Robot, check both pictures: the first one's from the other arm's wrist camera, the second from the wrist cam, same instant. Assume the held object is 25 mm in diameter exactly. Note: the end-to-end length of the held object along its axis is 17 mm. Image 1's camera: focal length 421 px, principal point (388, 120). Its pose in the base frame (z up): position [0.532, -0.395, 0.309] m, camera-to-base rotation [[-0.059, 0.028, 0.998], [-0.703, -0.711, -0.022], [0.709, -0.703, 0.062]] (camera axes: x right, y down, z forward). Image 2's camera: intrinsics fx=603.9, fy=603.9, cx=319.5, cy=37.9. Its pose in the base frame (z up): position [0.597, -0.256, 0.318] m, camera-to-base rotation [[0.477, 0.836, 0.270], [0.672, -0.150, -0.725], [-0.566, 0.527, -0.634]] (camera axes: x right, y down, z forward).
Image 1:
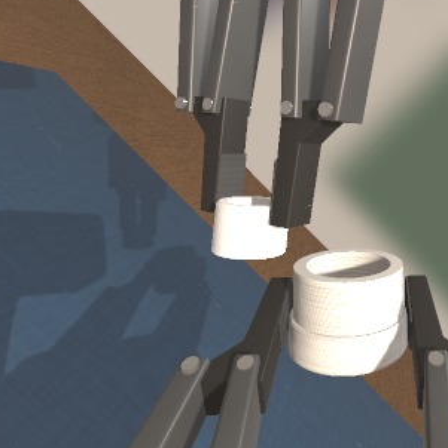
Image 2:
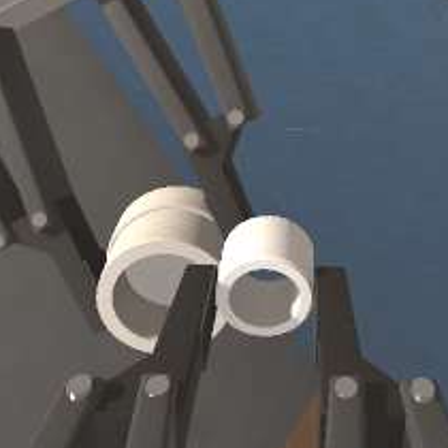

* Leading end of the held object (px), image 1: (249, 249)
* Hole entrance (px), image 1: (348, 263)
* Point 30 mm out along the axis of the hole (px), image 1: (349, 180)
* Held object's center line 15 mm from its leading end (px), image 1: (253, 206)
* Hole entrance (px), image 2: (165, 298)
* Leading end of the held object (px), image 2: (268, 254)
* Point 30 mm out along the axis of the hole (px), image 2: (144, 383)
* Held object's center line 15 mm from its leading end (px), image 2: (264, 293)
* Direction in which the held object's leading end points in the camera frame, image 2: [-0.02, -0.32, 0.95]
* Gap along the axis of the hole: 6 mm
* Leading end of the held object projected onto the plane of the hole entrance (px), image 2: (268, 242)
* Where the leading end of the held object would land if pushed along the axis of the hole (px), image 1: (249, 265)
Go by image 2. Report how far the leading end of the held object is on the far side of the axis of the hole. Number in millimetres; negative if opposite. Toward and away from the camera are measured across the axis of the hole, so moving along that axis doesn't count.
-22
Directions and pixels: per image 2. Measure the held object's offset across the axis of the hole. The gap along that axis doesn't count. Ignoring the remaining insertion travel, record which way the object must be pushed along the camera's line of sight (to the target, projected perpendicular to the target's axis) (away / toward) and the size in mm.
Away, 22 mm
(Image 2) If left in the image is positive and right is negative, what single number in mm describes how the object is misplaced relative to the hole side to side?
-27 mm
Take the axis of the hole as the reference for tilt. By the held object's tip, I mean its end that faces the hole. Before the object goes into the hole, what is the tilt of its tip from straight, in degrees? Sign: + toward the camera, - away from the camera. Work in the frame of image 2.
+4°
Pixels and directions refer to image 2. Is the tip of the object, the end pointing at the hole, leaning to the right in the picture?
Yes
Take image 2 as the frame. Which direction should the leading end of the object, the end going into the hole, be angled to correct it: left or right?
left
